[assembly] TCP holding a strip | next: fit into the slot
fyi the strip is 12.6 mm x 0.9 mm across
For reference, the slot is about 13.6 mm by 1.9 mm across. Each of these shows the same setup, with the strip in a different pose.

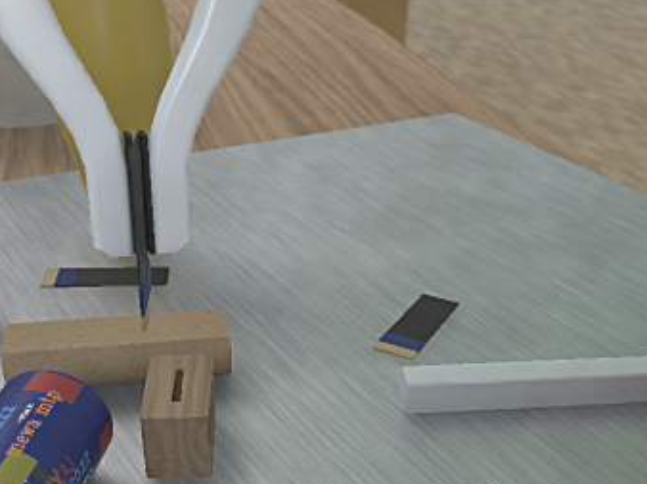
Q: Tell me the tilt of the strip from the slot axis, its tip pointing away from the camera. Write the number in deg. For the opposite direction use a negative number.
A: 4

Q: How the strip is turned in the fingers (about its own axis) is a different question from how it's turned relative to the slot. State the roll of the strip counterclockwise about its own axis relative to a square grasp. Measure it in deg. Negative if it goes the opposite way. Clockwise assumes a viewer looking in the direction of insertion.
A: -16

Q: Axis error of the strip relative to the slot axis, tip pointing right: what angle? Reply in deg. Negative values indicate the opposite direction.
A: -1
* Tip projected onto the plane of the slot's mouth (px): (154, 386)
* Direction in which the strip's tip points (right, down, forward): [-0.07, 0.80, 0.60]
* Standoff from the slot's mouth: 18.3 mm

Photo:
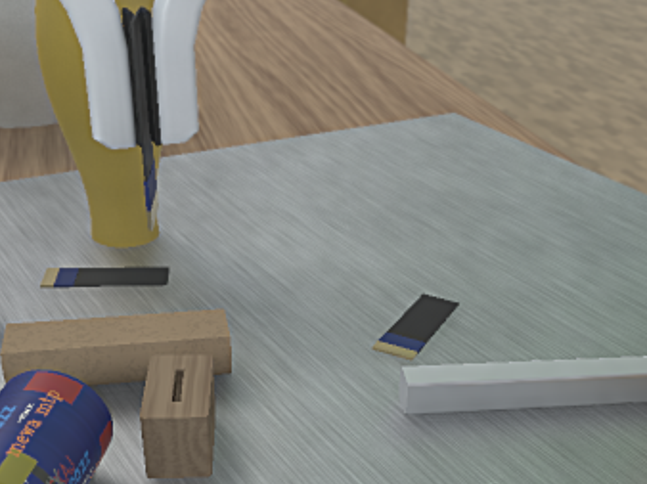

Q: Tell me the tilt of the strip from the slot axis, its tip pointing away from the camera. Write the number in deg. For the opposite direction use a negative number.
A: 0

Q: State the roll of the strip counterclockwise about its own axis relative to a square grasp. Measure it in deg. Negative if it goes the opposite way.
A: -19

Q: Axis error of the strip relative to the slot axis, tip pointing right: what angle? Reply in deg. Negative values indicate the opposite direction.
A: 0
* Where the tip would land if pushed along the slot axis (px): (168, 388)
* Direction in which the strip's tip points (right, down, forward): [-0.05, 0.84, 0.54]
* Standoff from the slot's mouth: 41.6 mm

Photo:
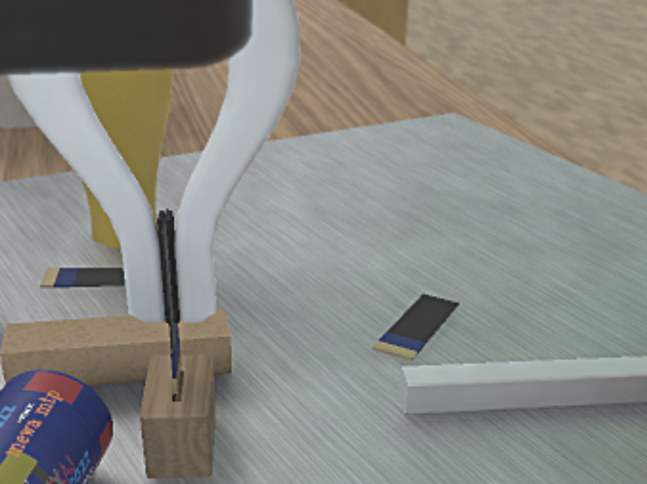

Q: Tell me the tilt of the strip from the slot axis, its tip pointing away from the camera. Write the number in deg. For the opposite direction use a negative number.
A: 0

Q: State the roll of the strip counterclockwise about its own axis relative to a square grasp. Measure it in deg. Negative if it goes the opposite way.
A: 0

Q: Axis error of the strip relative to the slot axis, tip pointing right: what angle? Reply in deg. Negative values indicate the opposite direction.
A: 0
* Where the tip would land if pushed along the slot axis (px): (178, 384)
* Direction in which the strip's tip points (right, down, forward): [-0.05, 0.84, 0.54]
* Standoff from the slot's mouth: 1.6 mm
